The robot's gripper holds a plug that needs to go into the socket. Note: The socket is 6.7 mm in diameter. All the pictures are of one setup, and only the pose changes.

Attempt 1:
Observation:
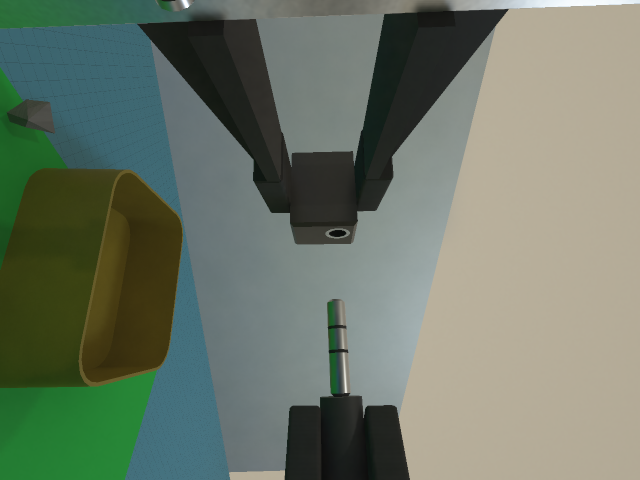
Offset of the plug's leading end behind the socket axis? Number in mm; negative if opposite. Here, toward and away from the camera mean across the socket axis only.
1.3
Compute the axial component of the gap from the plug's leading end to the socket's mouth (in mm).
25.1 mm

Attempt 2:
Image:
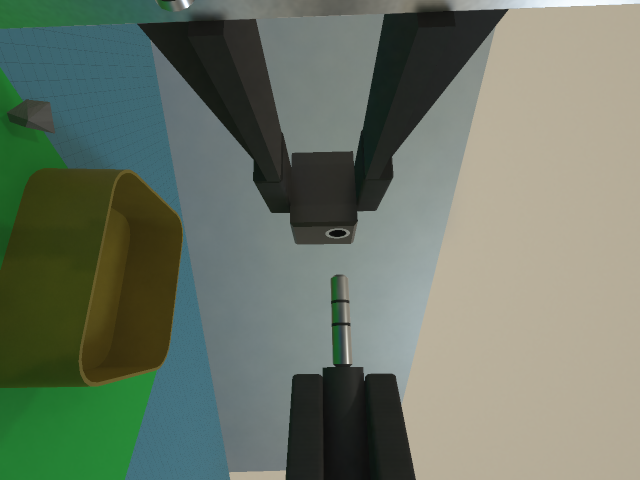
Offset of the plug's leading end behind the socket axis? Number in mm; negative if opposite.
0.0
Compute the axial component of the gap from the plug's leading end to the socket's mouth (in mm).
16.7 mm

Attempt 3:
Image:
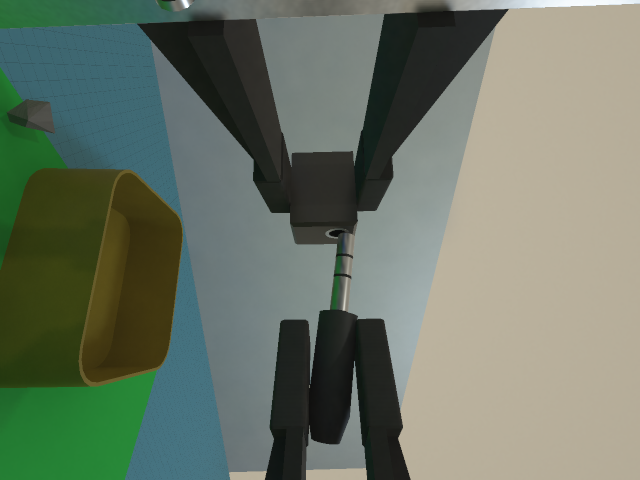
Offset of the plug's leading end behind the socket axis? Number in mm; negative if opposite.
0.0
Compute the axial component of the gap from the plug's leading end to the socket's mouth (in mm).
0.5 mm

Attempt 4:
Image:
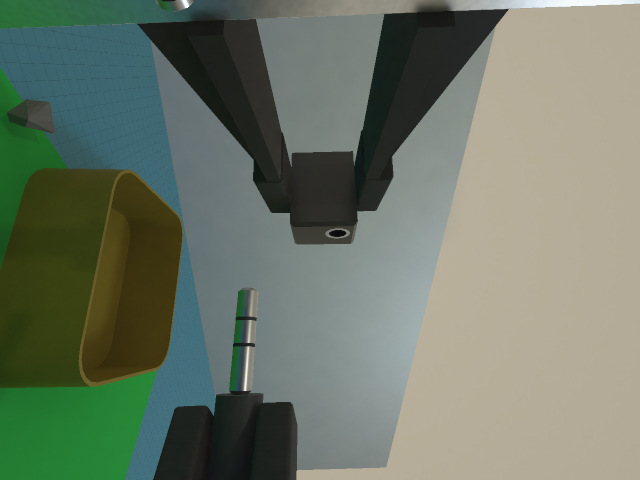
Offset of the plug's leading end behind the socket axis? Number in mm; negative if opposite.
-7.9
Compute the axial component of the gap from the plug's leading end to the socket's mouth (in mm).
23.6 mm
